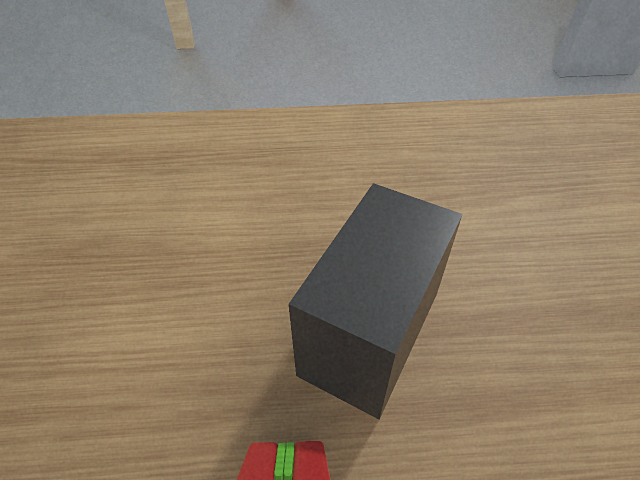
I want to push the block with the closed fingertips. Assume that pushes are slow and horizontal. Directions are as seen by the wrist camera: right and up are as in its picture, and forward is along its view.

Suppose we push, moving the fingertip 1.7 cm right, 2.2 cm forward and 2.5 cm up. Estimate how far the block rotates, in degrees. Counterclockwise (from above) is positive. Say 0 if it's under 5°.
0

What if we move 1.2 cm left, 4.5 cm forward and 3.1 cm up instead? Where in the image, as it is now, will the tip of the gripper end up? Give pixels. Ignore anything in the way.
(263, 333)
